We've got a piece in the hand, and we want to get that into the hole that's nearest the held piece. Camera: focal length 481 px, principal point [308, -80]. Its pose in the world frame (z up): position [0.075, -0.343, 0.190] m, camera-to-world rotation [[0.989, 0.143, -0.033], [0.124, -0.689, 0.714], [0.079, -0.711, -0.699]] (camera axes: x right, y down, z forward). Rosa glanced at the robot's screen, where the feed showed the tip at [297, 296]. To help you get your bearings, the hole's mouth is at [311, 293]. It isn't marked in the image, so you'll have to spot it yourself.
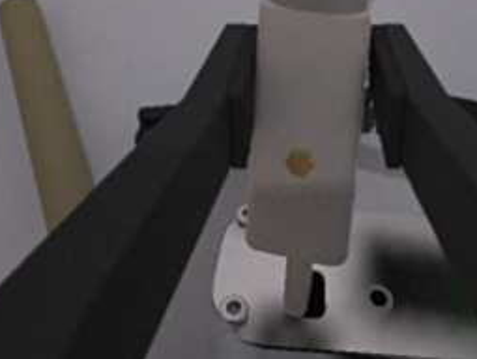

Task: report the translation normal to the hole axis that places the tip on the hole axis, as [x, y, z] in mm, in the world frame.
[2.9, 1.4, -0.7]

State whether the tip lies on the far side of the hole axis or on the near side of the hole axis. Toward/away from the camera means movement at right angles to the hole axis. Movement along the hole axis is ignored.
Near side

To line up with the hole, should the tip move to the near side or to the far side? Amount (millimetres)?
Far side, 1.6 mm

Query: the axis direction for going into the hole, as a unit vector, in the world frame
[0.04, -0.54, -0.84]

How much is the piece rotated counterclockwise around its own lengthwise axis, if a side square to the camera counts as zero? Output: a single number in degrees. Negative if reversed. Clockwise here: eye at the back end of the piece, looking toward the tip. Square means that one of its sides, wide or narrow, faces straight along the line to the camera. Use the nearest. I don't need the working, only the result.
-7.4

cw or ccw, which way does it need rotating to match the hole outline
ccw

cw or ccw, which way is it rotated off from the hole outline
cw

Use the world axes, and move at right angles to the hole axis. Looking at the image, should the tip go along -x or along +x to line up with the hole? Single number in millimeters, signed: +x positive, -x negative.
2.9

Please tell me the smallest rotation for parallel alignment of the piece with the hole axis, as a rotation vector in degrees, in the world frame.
[4, 1, -1]

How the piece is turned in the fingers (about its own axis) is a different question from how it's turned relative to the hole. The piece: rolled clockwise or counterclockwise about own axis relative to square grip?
Clockwise

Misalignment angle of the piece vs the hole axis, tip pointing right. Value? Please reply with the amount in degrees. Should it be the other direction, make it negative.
1.6

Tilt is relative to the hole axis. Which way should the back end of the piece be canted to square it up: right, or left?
It should be canted right.

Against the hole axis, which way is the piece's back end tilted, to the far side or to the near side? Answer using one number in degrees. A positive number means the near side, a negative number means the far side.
-4.2

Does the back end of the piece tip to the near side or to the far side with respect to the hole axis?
Far side

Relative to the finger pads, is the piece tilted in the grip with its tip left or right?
Left

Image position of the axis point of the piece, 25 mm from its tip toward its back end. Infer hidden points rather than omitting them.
[306, 185]

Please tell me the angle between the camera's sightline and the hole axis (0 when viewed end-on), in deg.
40.7°

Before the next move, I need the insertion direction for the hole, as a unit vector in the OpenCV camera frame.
[-0.09, 0.97, 0.20]

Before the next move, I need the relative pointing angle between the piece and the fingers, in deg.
94.4°

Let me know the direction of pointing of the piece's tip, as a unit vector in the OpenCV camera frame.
[-0.07, 0.99, 0.13]

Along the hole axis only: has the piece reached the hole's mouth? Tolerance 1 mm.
Yes

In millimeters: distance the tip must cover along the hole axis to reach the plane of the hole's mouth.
0.5 mm

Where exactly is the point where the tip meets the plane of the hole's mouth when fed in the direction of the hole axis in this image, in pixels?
[297, 298]
